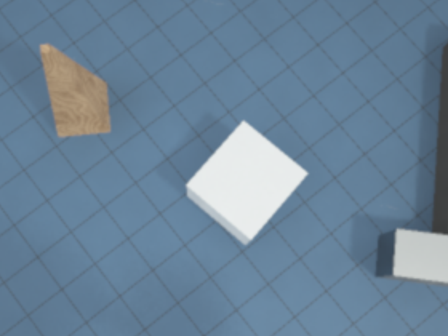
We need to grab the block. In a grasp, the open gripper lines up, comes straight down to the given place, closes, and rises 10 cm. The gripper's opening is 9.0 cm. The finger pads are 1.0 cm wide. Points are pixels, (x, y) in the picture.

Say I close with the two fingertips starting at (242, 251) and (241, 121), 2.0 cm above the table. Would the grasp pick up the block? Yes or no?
Yes
